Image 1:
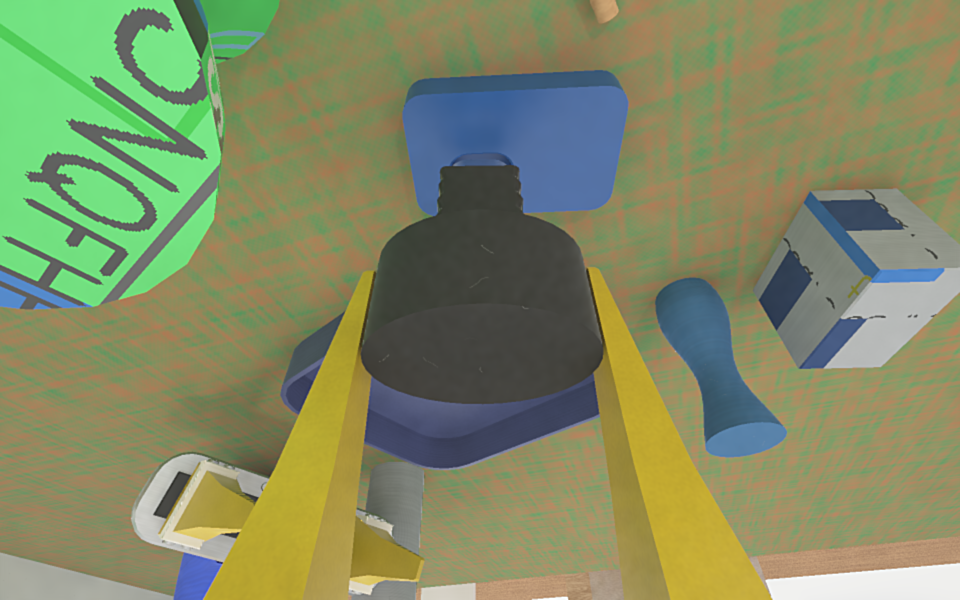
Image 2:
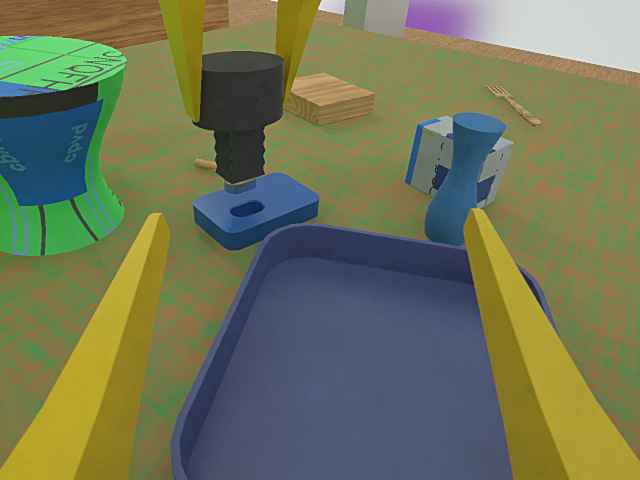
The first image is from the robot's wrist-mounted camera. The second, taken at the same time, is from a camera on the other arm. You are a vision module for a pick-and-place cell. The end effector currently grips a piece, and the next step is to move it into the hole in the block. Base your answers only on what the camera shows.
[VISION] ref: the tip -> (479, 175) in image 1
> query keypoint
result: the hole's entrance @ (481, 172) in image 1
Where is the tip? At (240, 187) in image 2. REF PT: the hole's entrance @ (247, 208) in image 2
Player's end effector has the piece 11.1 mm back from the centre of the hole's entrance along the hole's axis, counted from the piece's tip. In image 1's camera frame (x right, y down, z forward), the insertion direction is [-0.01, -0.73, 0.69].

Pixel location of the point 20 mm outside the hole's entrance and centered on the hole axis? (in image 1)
(482, 209)
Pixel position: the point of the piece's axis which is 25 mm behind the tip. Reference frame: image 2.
(239, 145)
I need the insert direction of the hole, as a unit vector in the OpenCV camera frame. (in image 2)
[-0.08, 0.81, 0.58]
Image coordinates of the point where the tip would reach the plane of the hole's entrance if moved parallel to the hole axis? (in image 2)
(241, 204)
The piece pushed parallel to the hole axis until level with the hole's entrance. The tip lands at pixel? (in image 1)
(479, 156)
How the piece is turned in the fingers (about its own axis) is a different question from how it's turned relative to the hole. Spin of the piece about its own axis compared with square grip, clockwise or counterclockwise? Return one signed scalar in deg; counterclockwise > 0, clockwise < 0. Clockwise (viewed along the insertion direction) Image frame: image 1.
0
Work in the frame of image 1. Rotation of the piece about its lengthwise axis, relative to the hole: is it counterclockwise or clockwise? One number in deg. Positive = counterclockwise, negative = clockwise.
-2
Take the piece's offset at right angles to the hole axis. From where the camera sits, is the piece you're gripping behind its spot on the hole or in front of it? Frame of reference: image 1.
In front
